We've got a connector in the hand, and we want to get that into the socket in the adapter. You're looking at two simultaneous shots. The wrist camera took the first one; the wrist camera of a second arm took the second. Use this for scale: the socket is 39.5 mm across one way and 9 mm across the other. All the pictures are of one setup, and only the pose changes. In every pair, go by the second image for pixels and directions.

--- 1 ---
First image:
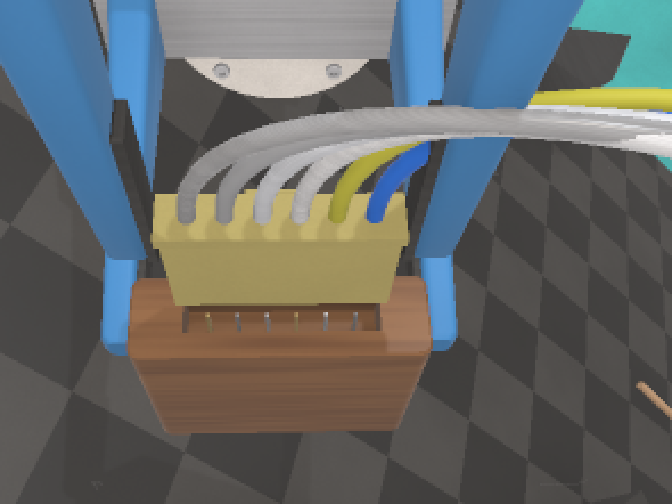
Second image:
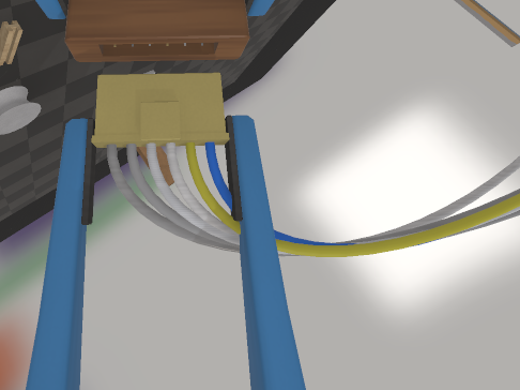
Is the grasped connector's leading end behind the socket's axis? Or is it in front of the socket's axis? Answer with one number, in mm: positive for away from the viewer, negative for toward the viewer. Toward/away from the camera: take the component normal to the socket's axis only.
0

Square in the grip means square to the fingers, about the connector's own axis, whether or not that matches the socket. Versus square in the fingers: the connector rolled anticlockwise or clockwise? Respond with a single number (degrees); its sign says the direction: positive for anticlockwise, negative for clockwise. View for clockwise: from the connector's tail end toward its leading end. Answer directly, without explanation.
0.0

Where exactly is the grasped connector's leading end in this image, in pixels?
(159, 78)

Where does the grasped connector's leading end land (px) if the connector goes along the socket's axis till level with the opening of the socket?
(158, 49)

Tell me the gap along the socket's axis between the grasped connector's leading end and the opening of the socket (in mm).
10 mm

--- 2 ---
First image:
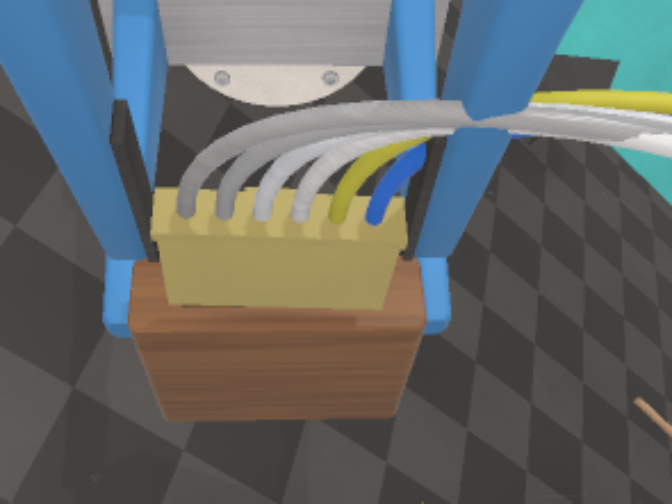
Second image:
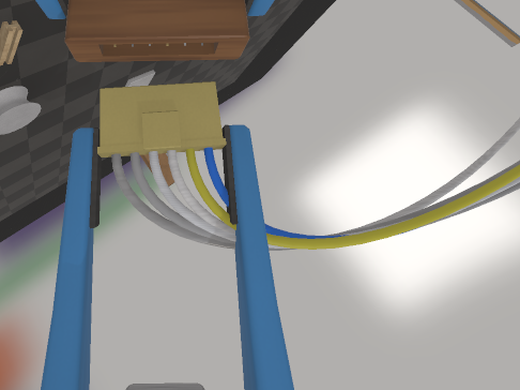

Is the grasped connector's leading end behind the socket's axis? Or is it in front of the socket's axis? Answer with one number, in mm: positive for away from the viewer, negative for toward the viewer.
7

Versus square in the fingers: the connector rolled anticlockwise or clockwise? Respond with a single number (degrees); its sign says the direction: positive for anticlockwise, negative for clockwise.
-0.7

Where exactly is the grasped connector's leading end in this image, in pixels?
(157, 88)

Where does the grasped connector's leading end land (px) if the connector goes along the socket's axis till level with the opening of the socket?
(157, 58)

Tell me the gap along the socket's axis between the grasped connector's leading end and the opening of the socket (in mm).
11 mm

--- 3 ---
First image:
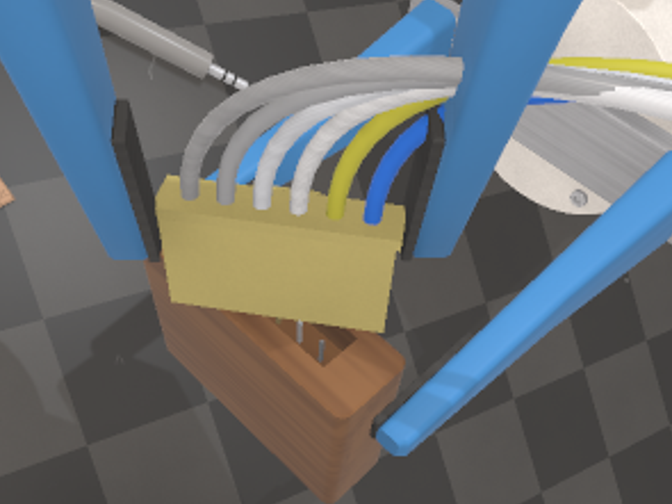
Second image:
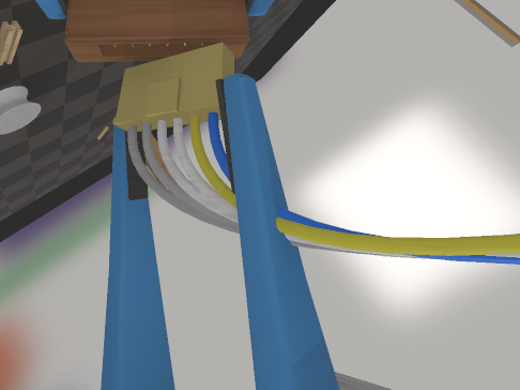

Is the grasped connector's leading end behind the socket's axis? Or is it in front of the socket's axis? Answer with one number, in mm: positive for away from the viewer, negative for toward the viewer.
2

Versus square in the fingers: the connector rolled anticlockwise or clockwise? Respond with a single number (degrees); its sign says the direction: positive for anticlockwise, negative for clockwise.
-12.1

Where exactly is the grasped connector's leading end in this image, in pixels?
(176, 62)

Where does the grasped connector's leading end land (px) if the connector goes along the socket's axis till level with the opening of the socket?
(175, 51)

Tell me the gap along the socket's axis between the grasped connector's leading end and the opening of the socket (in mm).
4 mm

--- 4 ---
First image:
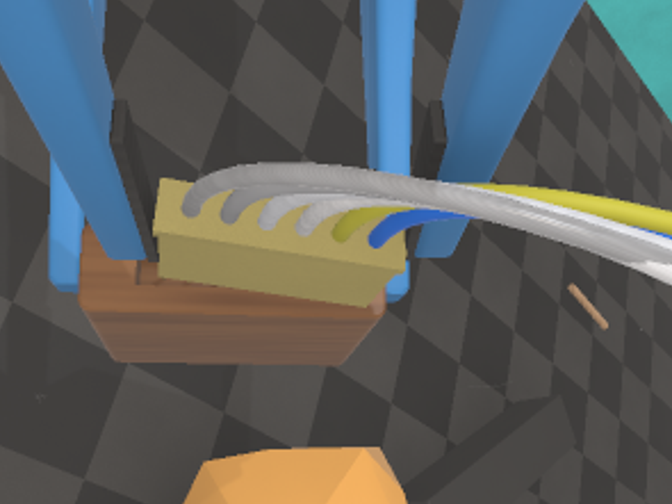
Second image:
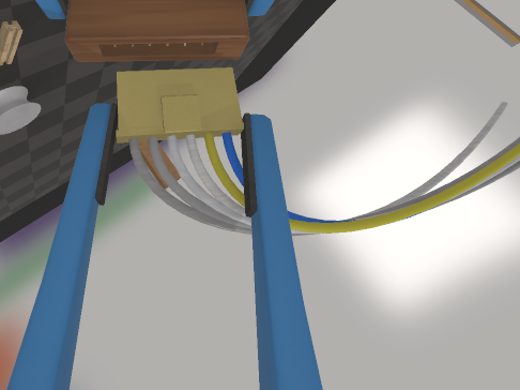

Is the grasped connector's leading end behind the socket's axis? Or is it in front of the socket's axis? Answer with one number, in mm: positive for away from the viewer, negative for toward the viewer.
4

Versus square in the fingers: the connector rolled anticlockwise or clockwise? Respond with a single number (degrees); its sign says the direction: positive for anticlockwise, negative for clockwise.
-6.3

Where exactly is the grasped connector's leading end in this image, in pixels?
(174, 73)

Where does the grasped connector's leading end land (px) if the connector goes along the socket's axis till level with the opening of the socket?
(173, 53)

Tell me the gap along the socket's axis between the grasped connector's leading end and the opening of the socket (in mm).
8 mm

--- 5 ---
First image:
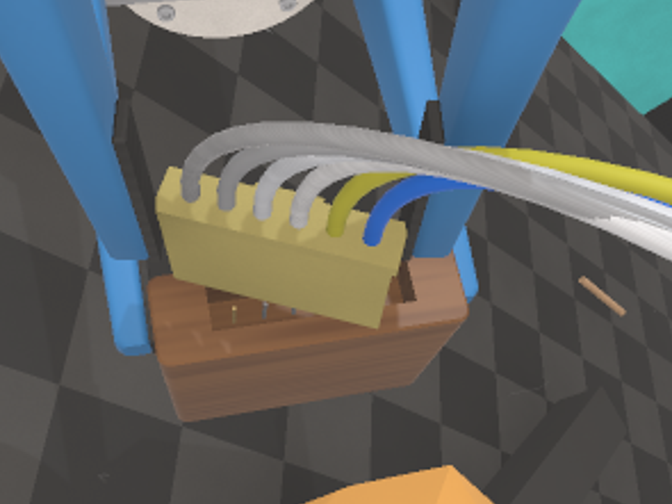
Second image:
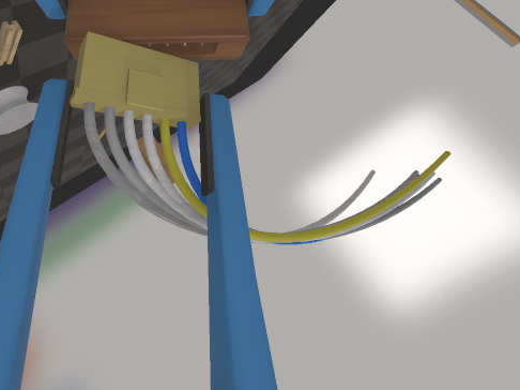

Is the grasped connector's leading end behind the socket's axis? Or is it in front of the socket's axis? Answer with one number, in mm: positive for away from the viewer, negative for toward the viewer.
-2

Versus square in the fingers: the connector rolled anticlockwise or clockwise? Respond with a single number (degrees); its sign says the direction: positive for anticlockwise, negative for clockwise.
-16.5

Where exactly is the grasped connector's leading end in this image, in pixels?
(141, 53)

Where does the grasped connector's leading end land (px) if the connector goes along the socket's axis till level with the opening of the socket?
(141, 47)

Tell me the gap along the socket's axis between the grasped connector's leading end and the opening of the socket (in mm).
2 mm
